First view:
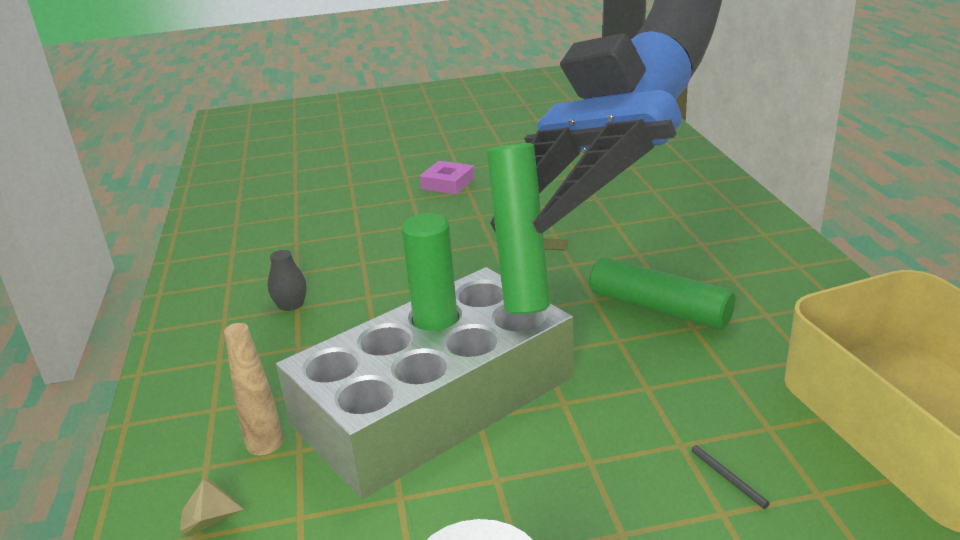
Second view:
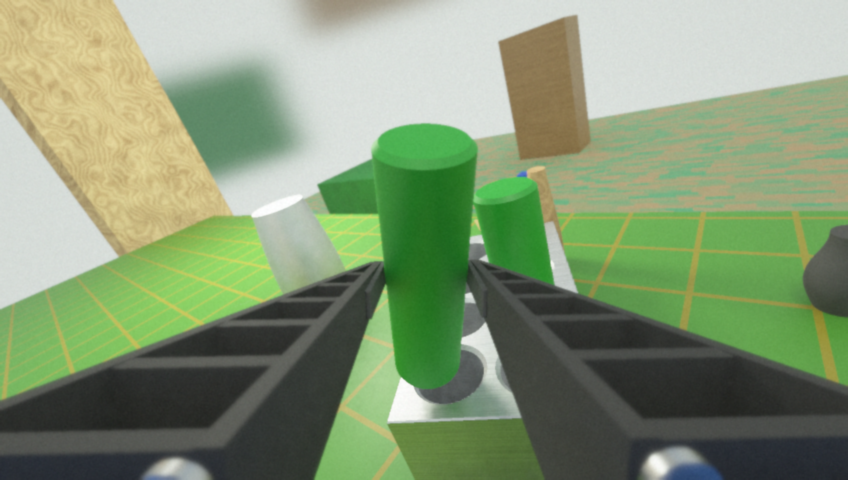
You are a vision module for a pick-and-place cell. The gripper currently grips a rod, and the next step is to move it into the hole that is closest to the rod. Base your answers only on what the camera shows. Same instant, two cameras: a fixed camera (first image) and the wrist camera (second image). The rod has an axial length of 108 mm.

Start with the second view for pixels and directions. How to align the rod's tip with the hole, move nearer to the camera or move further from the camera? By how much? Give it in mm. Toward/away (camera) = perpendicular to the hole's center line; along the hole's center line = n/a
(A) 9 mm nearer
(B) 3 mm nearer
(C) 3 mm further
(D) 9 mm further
B

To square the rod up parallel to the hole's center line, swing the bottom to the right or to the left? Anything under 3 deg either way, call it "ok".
Right

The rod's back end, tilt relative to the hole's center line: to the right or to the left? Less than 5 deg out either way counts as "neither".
Right

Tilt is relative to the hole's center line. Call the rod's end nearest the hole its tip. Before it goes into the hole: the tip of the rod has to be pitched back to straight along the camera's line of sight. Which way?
Toward the lens

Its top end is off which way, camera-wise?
Toward the camera.

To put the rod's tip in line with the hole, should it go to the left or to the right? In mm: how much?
Right, 8 mm

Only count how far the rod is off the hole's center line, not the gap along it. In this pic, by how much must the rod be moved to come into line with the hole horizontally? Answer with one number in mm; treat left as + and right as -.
-8 mm

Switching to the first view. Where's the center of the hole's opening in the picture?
(519, 315)

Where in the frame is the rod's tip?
(527, 309)

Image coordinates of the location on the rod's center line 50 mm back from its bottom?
(519, 235)

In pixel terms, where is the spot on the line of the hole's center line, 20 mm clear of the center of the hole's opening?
(517, 290)

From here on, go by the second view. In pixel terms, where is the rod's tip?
(427, 360)

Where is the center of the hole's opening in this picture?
(449, 371)

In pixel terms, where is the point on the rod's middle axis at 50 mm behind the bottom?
(426, 285)

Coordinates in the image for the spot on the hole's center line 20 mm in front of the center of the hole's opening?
(437, 339)

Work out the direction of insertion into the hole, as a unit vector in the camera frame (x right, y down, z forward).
[0.28, 0.87, 0.40]

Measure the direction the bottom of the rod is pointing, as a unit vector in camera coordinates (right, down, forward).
[0.00, 0.79, 0.61]

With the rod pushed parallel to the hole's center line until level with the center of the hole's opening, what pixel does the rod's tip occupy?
(432, 373)

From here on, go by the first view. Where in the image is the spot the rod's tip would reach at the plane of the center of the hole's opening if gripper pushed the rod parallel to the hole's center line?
(528, 320)
